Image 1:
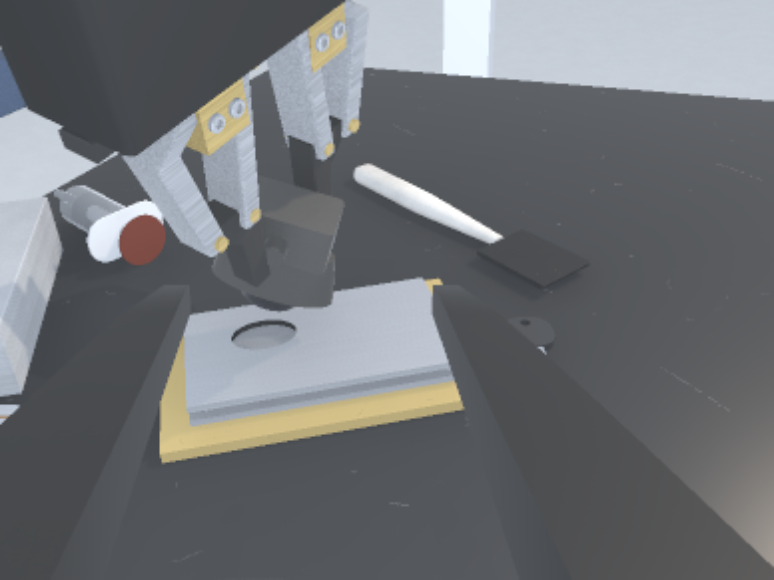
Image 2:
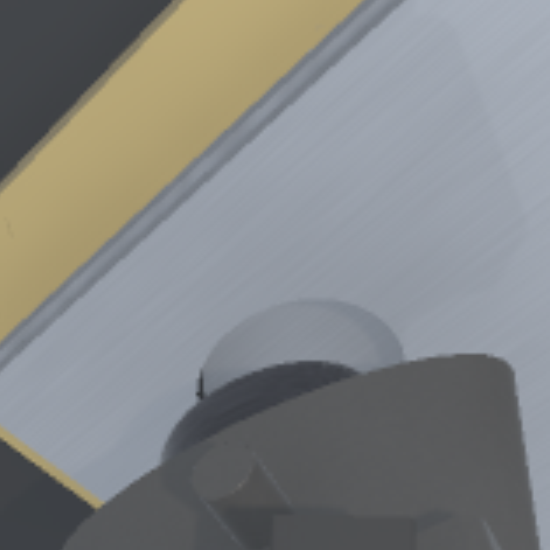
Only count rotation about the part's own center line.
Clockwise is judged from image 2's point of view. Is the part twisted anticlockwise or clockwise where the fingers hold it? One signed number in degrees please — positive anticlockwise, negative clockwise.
+23
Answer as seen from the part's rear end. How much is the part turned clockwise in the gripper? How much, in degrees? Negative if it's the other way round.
-23
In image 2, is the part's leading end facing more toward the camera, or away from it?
away
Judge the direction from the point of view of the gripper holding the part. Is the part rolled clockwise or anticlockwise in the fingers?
anticlockwise
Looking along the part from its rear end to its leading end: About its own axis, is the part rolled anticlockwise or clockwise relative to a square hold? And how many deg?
anticlockwise, 23 degrees
